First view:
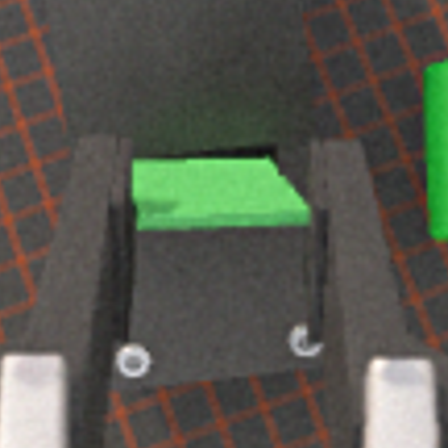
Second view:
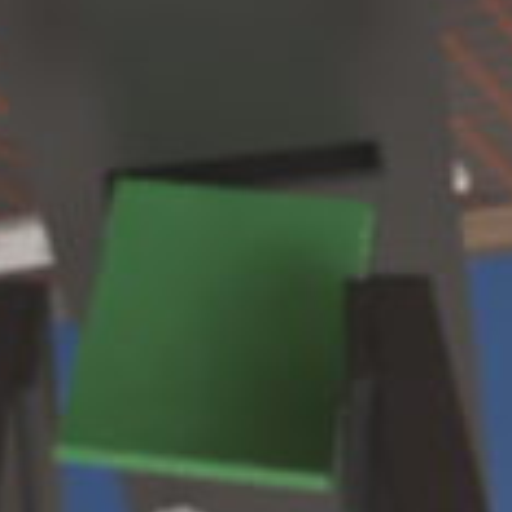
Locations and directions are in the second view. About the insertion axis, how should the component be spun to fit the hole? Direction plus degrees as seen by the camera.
CCW 8°

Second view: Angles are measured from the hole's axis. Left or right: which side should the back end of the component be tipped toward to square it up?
Right

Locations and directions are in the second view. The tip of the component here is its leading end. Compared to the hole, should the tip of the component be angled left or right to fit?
Left.

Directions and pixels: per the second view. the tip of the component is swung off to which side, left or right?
right

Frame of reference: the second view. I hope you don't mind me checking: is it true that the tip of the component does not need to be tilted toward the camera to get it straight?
Yes

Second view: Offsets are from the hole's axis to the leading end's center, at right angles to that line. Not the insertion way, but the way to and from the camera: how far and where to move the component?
1 mm closer to the camera

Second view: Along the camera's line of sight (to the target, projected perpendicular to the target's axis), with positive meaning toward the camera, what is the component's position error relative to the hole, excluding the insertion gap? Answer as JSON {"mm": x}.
{"mm": -1}
